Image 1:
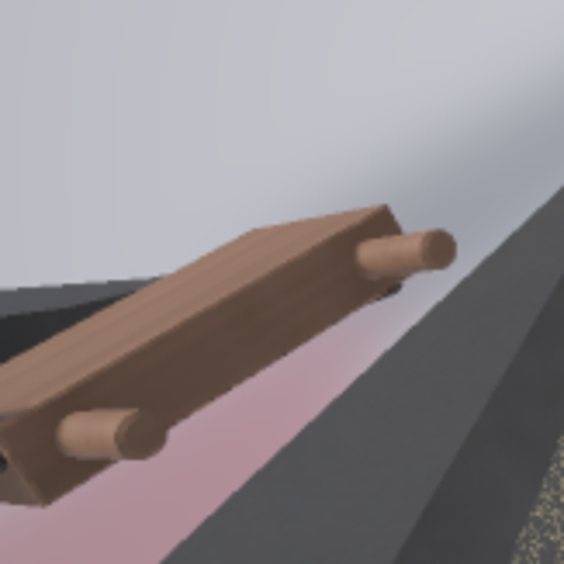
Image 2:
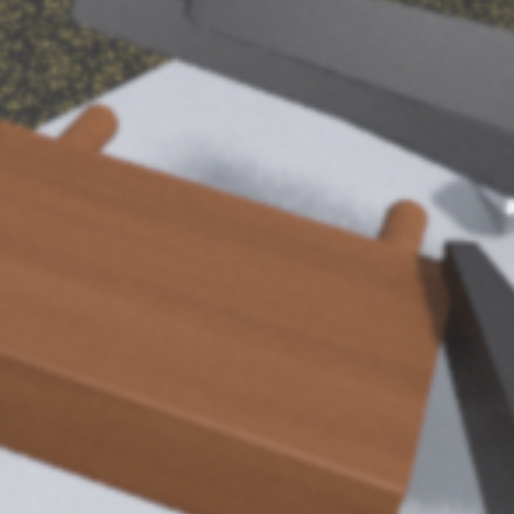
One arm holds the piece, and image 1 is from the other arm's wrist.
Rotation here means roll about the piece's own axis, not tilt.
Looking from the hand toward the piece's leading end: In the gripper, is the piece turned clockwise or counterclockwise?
Clockwise

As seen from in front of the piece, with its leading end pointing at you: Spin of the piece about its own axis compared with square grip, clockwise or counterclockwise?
Counterclockwise

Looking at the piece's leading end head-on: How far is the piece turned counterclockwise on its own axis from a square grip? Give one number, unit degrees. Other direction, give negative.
+11

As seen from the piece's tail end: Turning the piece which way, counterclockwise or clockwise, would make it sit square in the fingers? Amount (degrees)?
Counterclockwise, 11°
